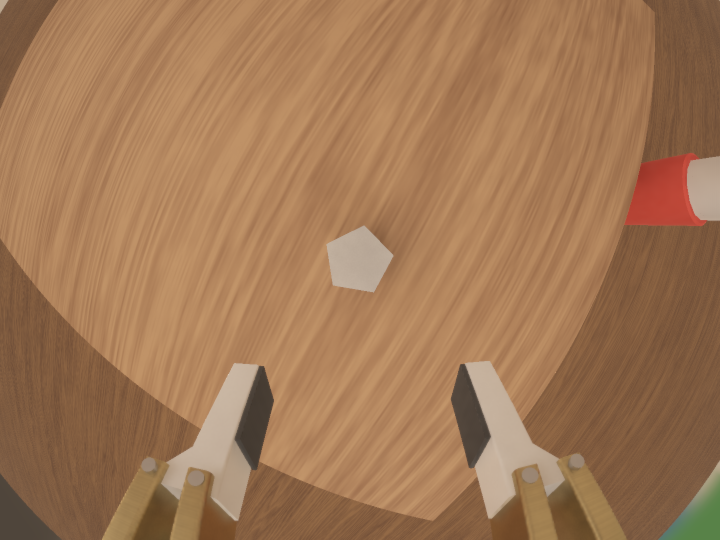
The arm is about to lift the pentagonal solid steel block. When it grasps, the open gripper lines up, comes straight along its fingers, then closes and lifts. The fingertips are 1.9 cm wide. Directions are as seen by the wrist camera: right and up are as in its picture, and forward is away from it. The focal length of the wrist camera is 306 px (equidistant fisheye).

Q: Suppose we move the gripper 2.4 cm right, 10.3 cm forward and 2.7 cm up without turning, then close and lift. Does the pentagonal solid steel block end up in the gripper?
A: No

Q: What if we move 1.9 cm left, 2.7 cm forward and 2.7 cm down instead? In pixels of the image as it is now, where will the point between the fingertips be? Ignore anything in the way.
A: (320, 417)

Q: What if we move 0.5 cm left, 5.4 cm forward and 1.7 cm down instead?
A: (352, 377)

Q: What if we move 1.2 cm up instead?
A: (362, 352)

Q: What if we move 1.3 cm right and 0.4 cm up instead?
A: (400, 375)
